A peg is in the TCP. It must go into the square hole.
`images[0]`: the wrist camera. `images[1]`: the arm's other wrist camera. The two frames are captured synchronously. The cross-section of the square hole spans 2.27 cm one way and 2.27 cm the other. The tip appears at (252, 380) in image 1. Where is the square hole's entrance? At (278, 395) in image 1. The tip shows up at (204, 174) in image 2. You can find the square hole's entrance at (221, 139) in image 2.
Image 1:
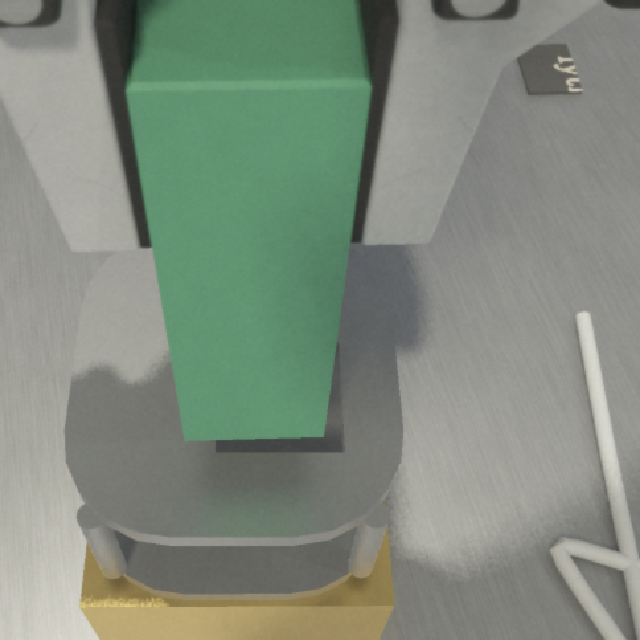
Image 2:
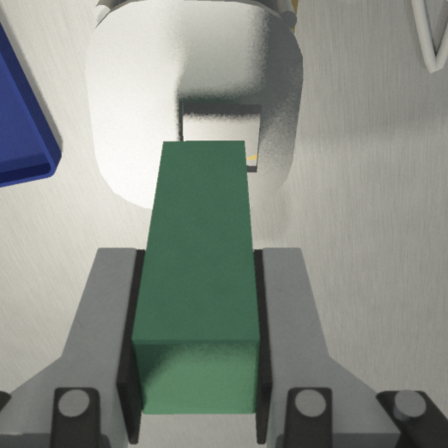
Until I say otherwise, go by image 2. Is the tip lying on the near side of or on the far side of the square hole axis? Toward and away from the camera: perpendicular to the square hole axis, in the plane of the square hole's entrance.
far side
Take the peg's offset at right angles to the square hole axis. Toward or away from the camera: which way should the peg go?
Toward the camera
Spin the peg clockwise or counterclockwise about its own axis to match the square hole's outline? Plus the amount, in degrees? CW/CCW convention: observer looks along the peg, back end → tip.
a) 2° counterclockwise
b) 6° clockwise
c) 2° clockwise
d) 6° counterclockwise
c
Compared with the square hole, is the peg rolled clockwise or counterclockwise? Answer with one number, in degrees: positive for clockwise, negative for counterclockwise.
-2
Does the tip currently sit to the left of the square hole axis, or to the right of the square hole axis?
left
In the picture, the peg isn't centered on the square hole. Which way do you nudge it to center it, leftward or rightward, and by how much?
Rightward, 4.7 mm
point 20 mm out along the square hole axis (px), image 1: (281, 333)
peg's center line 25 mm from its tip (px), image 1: (251, 289)
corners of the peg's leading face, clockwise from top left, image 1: (190, 329), (311, 326), (319, 435), (188, 439)
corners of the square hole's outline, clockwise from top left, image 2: (182, 102), (262, 104), (256, 172), (183, 170)
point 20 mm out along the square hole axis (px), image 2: (221, 176)
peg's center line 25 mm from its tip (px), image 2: (202, 228)
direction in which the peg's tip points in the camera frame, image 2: [0.00, -0.62, 0.78]
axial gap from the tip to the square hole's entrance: 12.4 mm
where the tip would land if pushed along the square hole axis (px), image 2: (205, 151)
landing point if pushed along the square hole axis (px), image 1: (253, 416)
